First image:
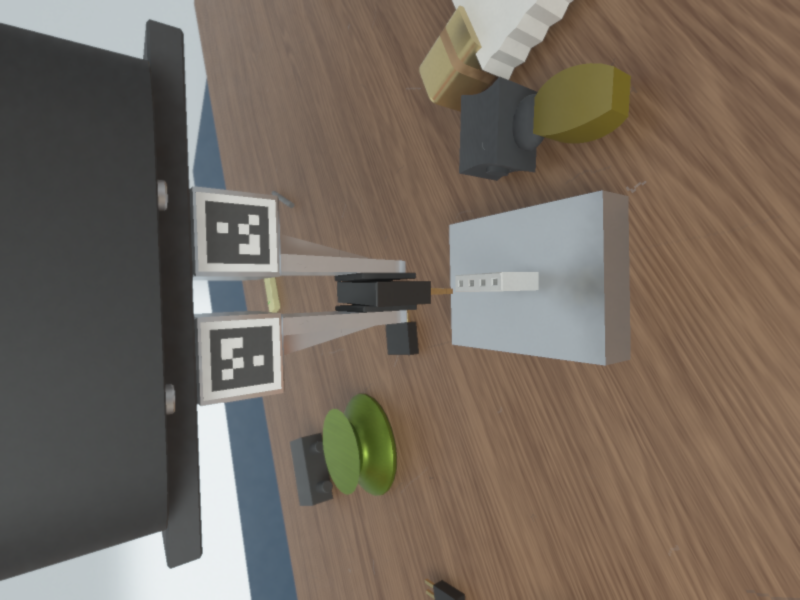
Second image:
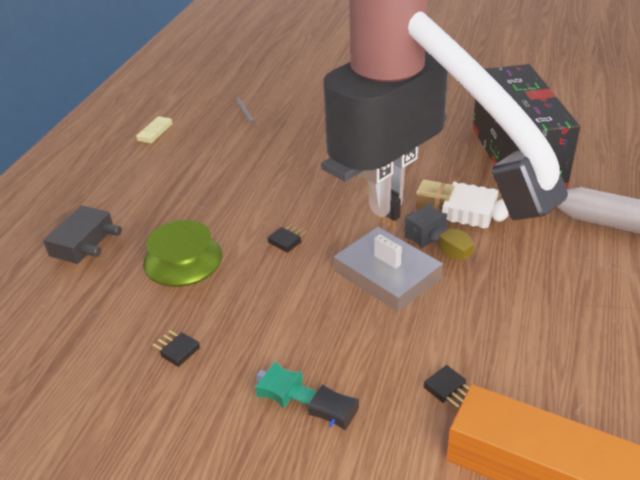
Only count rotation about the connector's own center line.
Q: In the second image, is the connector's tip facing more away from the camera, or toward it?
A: away
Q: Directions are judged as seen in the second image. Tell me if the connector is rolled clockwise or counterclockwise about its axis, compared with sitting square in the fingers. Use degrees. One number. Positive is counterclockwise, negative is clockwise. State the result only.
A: -3
